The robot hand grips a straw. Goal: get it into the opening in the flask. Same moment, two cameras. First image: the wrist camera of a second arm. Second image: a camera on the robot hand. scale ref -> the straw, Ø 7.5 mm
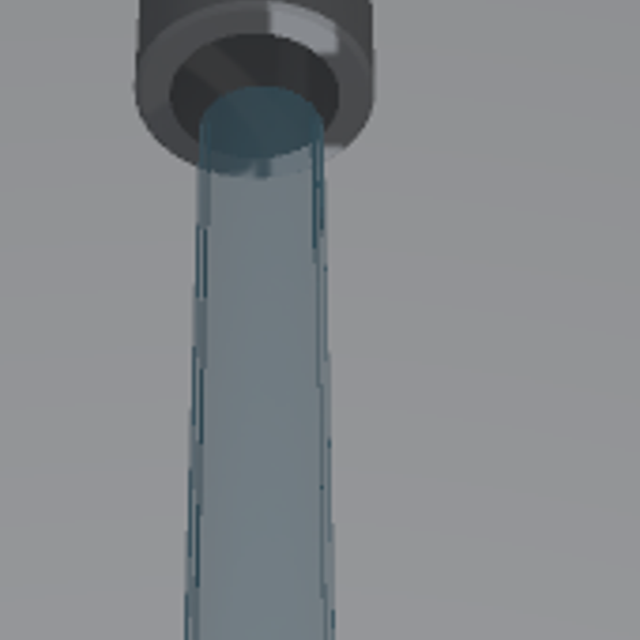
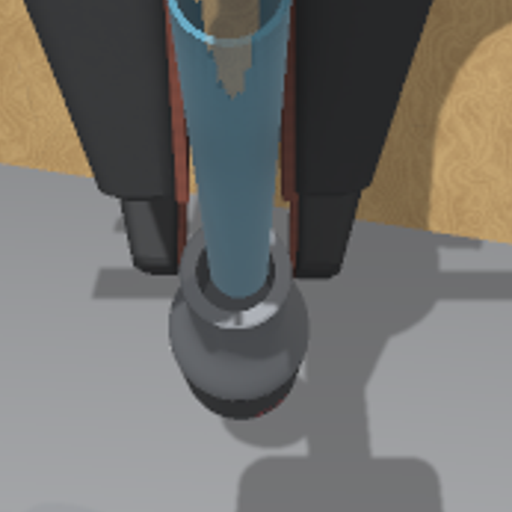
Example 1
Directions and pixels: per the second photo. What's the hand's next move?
It's lined up and straight, so push it straight in.
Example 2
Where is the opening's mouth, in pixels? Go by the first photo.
(254, 97)
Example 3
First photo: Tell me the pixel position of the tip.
(261, 131)
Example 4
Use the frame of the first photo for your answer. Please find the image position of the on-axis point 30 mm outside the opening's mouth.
(251, 497)
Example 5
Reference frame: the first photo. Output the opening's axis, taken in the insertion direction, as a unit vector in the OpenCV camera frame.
[0.00, -0.80, 0.59]
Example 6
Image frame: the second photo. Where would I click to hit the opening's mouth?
(235, 271)
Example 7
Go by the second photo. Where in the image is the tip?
(238, 268)
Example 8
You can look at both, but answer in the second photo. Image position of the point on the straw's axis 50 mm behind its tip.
(236, 189)
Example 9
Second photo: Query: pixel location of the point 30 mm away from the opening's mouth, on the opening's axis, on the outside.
(233, 231)
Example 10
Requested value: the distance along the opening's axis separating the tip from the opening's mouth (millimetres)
3.0 mm
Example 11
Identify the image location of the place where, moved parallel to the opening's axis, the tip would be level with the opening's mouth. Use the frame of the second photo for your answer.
(238, 271)
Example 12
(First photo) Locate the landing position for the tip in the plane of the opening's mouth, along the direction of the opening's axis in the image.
(261, 97)
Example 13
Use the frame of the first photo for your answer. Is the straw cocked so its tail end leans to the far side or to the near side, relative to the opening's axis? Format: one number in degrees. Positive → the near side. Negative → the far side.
0.0
